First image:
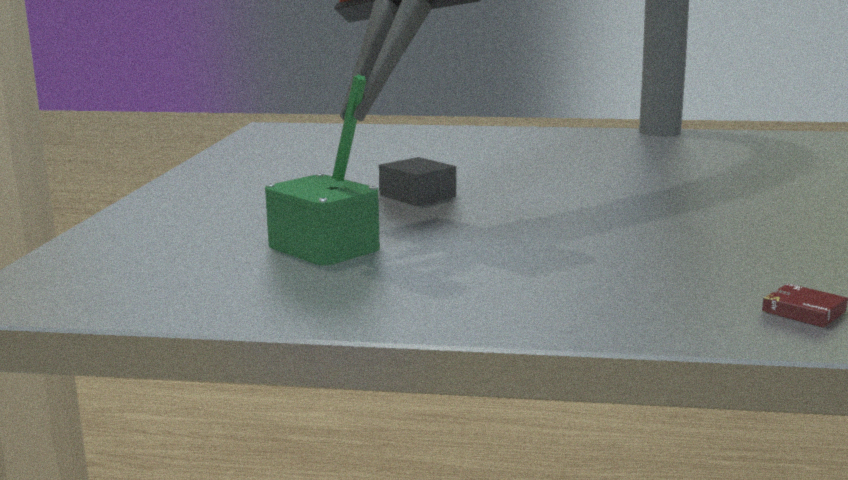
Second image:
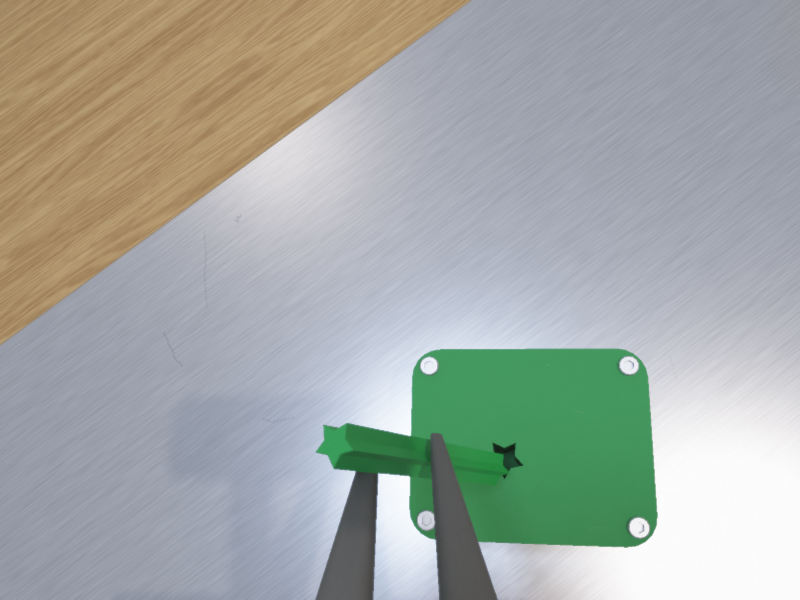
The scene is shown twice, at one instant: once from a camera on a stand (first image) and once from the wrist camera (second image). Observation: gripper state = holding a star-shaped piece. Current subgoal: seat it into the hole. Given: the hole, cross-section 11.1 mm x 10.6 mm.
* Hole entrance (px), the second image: (504, 458)
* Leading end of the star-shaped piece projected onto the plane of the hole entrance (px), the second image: (495, 469)
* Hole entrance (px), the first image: (332, 188)
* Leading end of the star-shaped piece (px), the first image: (338, 178)
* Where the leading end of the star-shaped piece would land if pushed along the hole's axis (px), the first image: (338, 188)
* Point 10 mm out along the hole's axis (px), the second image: (503, 457)
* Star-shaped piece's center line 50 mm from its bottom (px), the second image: (410, 455)
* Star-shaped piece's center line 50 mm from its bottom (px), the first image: (351, 116)
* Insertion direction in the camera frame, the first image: [0.01, 0.95, 0.30]
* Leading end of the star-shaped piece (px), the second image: (495, 468)
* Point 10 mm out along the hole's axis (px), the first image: (332, 174)
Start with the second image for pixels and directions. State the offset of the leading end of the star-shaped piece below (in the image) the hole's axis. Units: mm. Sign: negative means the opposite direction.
+3.0
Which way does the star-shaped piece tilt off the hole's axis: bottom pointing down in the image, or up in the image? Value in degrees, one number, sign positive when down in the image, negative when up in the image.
+1
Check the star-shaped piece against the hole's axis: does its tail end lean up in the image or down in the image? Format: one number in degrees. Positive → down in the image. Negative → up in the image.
-1
